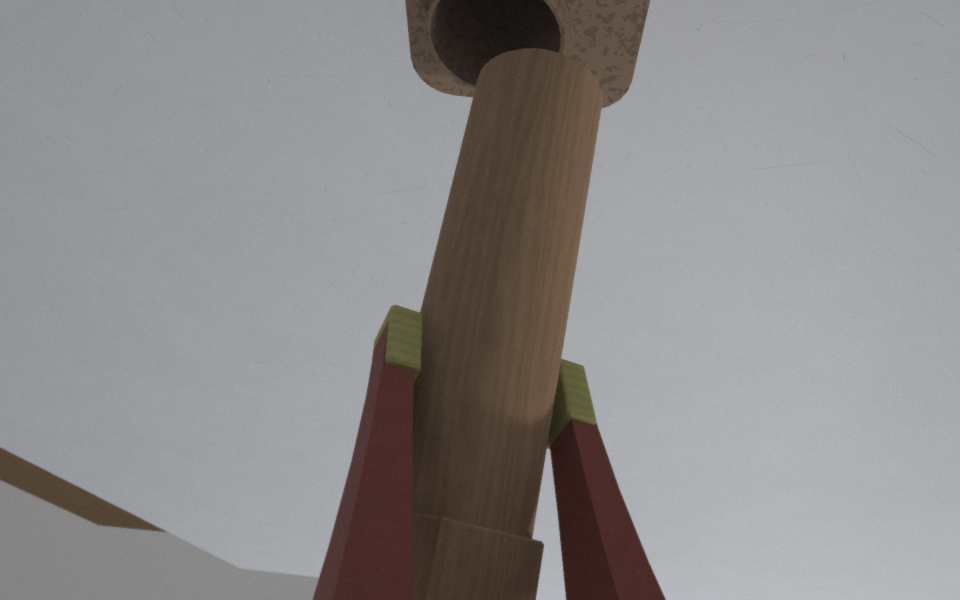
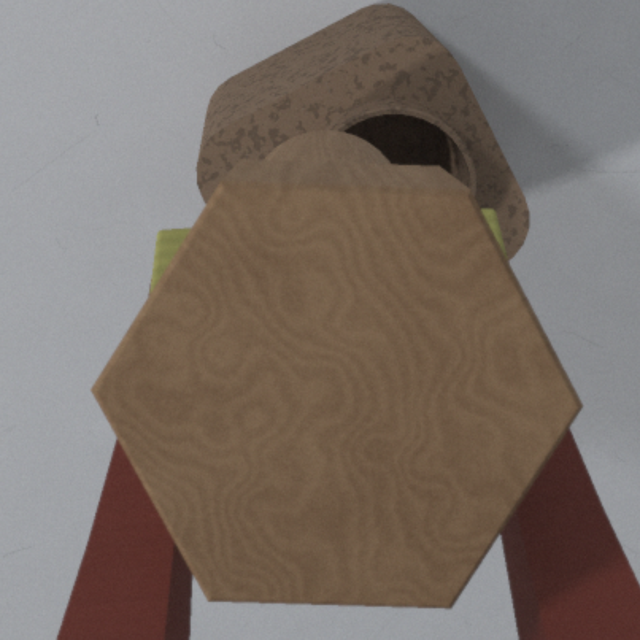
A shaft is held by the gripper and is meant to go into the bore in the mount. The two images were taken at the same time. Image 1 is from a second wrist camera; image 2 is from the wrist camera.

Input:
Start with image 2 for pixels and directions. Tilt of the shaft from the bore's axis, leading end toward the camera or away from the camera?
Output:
Away
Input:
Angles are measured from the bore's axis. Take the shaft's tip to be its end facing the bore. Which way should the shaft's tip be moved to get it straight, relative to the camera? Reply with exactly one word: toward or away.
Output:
toward
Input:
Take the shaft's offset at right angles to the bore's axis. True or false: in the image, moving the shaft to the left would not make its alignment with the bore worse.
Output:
False
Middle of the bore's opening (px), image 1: x=495, y=38
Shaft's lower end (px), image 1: x=540, y=87
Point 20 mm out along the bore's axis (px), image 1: x=482, y=92
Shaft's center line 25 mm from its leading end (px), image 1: x=523, y=173
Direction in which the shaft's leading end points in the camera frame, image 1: [0.19, -0.91, 0.38]
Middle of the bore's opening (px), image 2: x=392, y=191
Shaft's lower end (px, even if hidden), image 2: x=325, y=208
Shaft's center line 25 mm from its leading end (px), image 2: x=326, y=226
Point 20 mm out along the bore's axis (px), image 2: x=404, y=222
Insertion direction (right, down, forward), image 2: [-0.07, -0.26, 0.96]
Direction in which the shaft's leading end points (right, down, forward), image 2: [-0.01, -0.07, 1.00]
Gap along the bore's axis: 8.9 mm
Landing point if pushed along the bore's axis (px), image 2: x=323, y=195
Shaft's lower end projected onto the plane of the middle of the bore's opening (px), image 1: x=544, y=64
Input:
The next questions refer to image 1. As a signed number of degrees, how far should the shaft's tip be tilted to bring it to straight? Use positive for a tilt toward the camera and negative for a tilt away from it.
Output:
-11°
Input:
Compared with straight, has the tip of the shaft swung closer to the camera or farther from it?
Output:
closer
